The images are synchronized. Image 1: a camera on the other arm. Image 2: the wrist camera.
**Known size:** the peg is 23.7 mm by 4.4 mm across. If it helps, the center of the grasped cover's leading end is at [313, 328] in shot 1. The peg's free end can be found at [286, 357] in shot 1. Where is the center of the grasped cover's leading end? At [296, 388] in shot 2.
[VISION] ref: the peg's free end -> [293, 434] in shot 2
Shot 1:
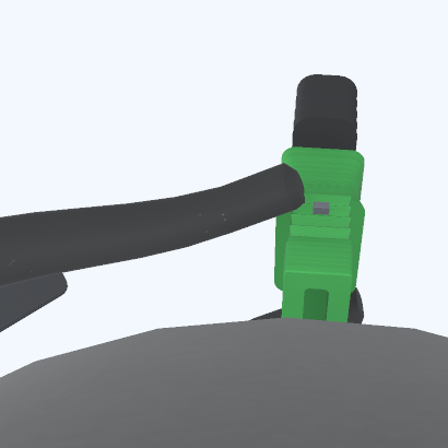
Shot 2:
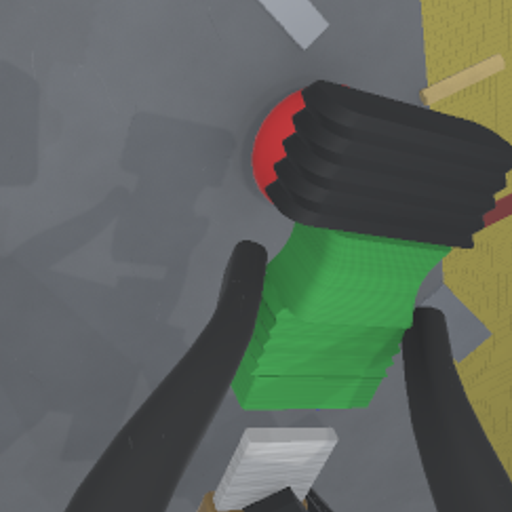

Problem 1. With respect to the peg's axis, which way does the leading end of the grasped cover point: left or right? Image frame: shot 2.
Right
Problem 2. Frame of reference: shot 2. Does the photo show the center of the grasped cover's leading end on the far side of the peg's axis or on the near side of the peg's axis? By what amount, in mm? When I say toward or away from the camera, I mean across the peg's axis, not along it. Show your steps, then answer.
Shot 2: leading end at [296, 388], peg at [293, 434]
Shot 1: leading end at [313, 328], peg at [286, 357]
Let g be the gap along the axis, d the offset away from shot 2's camera, and s the offset to the right in shot 2
s ≈ -4.3 mm
In shot 2 it looks 9.7 mm out along the axis: 0.76 g + 0.65 d + 0.01 s = 9.7
In shot 1 it looks 6.1 mm across the axis (right is positive): 0.77 d - 0.63 s = 6.1
Solving: g = 9.1 mm, d = 4.4 mm
Answer: 4.4 mm to the far side
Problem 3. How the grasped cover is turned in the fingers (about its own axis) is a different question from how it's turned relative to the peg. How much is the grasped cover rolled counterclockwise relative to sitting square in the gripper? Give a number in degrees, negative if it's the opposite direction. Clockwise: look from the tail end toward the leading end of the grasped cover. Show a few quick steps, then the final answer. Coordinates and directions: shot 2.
Across its leading end, its midline runs from [231, 388] to [355, 388]
Square in the fingers, that would run from [227, 367] to [363, 408]
So it's rolled about 25° counterclockwise
Answer: 25
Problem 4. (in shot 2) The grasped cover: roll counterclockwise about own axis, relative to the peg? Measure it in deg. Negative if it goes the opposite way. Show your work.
Across its leading end, its midline runs from [231, 388] to [355, 388]
Matched to the peg, that would run from [230, 386] to [356, 390]
So it's rolled about 2° counterclockwise
Answer: 2
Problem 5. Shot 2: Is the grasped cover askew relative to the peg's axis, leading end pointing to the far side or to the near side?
Near side
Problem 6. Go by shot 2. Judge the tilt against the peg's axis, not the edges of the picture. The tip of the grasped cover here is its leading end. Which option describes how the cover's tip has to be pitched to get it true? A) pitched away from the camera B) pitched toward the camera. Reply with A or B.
A
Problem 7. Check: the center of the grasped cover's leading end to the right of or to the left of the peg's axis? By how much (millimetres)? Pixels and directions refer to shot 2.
4.3 mm left
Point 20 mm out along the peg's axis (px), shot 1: [286, 292]
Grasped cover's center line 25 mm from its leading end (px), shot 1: [317, 253]
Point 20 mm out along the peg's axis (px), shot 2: [326, 373]
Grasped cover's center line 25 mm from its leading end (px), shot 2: [336, 302]
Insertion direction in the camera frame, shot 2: [-0.39, 0.76, 0.52]
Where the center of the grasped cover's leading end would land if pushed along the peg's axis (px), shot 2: [282, 415]
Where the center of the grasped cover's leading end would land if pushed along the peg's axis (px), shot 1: [314, 359]
